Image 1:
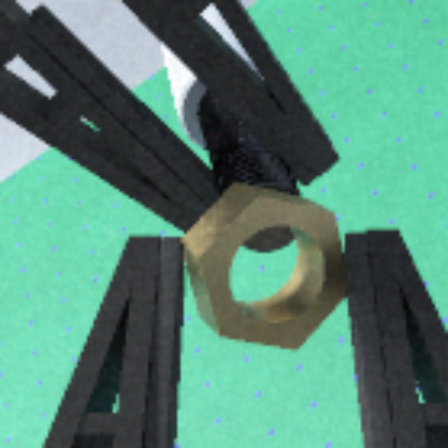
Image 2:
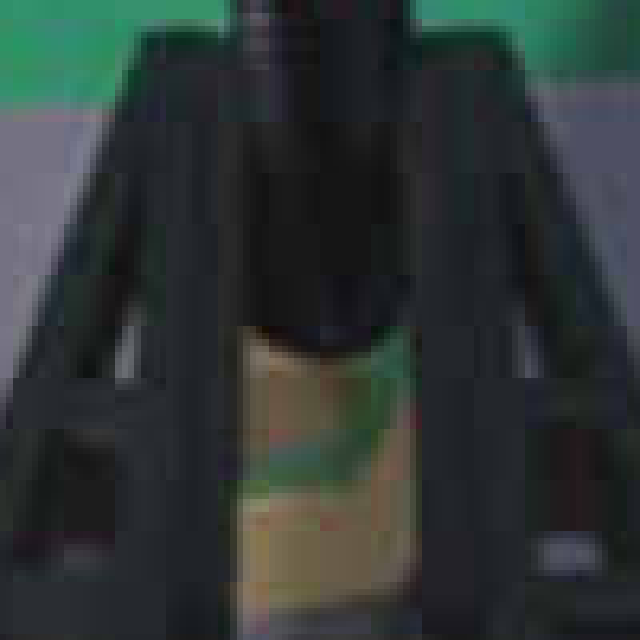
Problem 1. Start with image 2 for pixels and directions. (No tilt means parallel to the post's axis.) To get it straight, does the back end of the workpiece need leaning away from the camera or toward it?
Away from the camera
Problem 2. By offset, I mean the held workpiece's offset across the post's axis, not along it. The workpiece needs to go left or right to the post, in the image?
Right
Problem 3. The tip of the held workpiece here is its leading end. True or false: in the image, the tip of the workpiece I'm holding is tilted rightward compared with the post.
False
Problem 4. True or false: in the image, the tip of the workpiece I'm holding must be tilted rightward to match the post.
True
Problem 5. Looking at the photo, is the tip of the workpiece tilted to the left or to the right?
To the left.
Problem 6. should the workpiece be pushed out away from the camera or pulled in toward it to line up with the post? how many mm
pushed out away from the camera, 0.8 mm
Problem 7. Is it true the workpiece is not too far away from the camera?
Yes
